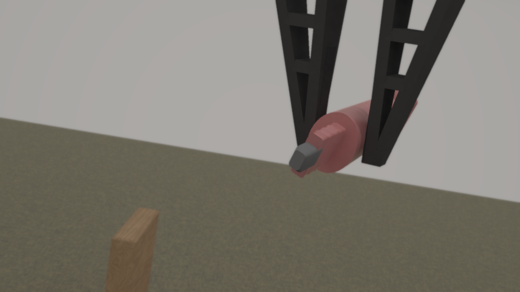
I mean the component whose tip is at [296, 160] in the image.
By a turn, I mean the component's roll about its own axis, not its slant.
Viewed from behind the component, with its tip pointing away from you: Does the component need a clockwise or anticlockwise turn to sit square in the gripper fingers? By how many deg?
21° clockwise
